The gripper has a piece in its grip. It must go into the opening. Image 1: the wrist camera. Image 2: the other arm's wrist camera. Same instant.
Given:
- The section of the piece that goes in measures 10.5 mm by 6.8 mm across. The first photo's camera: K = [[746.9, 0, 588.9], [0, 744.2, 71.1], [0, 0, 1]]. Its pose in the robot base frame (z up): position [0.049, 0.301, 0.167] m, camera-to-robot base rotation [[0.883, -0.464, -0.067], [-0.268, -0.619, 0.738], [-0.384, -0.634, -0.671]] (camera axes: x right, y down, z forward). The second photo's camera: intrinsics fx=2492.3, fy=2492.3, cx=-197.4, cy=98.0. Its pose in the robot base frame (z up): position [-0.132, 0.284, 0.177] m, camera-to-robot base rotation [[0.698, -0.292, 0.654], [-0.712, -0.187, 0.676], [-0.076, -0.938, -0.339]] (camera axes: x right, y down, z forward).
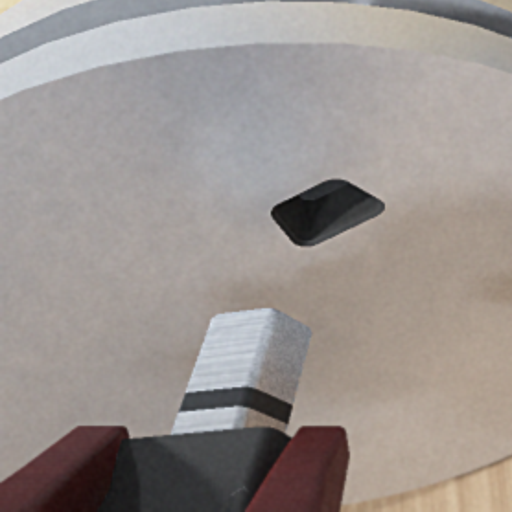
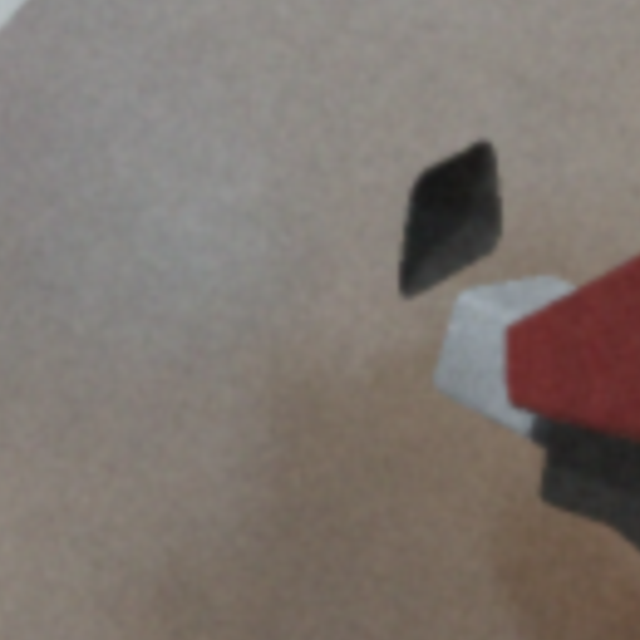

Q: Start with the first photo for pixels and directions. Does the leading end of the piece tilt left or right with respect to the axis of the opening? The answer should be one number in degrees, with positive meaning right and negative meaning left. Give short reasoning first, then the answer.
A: Leading end at (259,323)
10 mm back along its center line: (230,414)
If it were straight, that would be at (249,408)
The difference has a component of 19.6 px left
At about 10.54 px/mm, that's 19.6 / 10.54 = 1.9 mm
Its tail end leans asin(1.9 / 10) = 11° that way, so its leading end points right
Answer: +11

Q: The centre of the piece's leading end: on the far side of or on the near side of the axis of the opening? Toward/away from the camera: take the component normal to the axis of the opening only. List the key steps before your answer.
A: The first photo: leading end at (259,323), opening at (324,212)
The second photo: leading end at (498,330), opening at (452,216)
Let g be the gap along the axis, d the offset away from the first photo's camera, and s the offset to the right in the first photo
s ≈ -6.2 mm
In the first photo it looks 12.4 mm out along the axis: 0.76 g + 0.64 d + 0.03 s = 12.4
In the second photo it looks 6.2 mm across the axis (down is positive): 0.97 d + 0.23 s = 6.2
Solving: g = 9.9 mm, d = 7.9 mm
Answer: Far side

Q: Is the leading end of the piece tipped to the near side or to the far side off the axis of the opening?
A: Near side

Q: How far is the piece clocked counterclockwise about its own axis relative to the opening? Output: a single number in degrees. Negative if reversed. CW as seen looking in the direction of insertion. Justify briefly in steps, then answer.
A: Across its leading end, its midline runs from (221,327) to (297,318)
Matched to the opening, that would run from (225,330) to (293,316)
So it's rolled about 8° clockwise
Answer: -8
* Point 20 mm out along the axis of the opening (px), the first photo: (318,365)
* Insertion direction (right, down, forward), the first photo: [-0.23, -0.64, 0.73]
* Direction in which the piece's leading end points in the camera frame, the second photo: [-0.48, -0.27, 0.84]
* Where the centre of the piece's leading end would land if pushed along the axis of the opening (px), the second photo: (367,290)
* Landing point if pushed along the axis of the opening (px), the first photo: (266,252)

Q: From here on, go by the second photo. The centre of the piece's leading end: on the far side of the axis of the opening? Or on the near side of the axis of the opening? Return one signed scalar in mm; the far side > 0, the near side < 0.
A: -7.7

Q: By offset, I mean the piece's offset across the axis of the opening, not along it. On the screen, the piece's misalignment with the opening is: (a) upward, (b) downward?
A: (b) downward

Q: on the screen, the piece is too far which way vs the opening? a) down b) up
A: a
